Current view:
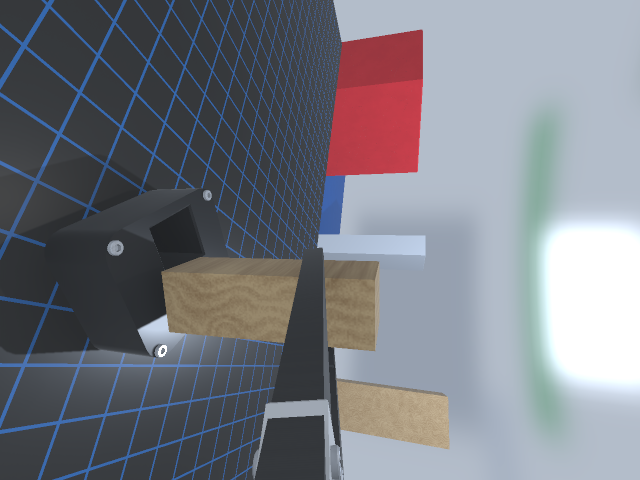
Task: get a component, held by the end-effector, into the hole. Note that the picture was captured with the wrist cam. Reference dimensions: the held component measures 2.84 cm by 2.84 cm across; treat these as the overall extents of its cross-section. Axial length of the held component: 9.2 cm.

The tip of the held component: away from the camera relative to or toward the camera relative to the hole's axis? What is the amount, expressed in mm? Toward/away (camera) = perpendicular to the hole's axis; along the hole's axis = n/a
Toward, 2.8 mm

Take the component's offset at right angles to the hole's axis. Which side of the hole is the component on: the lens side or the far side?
the lens side

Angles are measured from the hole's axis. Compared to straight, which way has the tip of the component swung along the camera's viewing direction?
Toward the camera

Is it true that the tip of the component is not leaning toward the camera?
No

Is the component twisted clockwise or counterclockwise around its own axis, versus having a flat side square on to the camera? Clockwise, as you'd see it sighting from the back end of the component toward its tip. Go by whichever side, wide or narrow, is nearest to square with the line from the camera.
Counterclockwise

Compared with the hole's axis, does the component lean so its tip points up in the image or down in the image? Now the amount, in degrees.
Down, 1°

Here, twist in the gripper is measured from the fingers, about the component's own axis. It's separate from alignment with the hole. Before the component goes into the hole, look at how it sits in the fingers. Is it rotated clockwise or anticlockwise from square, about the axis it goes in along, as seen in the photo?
It's rotated clockwise from square.

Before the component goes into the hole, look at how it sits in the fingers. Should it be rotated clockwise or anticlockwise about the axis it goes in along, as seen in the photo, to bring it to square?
It should be rotated anticlockwise.

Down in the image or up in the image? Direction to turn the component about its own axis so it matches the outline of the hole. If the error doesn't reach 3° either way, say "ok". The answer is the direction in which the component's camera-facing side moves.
Down

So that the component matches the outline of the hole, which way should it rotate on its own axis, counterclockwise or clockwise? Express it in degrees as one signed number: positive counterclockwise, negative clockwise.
16
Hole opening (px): (180, 242)
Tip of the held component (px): (185, 291)
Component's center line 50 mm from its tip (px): (281, 297)
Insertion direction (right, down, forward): [-0.96, -0.02, 0.27]
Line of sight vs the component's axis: 53°
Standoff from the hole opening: 8.1 mm
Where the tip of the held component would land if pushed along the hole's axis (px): (172, 290)
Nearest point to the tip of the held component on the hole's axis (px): (194, 242)
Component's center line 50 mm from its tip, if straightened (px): (280, 298)
